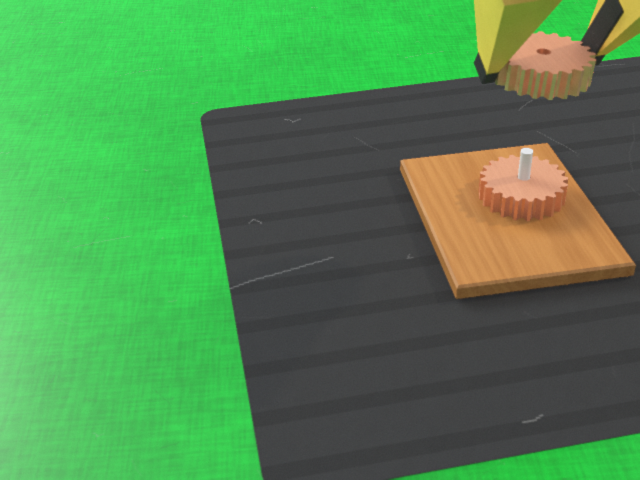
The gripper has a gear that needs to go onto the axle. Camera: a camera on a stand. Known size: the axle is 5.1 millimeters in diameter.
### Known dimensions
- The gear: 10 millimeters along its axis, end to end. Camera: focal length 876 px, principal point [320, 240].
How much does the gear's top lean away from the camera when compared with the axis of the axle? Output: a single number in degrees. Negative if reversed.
1

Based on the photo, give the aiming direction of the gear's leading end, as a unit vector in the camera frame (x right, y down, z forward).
[-0.02, 0.81, 0.59]

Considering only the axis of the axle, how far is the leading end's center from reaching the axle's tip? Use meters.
0.0446 m

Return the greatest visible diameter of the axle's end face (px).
12 px

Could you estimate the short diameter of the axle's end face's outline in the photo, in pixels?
6 px

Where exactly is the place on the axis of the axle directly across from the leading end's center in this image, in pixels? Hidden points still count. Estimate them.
[539, 52]

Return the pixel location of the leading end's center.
[539, 76]

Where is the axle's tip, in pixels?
[527, 151]

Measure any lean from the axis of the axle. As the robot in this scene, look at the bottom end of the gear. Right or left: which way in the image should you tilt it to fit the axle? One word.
right

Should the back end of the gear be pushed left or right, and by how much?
Left, 3°

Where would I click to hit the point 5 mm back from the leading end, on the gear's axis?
[541, 64]

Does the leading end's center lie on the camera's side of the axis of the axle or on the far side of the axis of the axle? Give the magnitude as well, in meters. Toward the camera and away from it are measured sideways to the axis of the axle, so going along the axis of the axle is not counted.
Camera's side, 0.0208 m

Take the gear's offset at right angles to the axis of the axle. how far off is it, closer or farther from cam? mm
closer, 20.8 mm
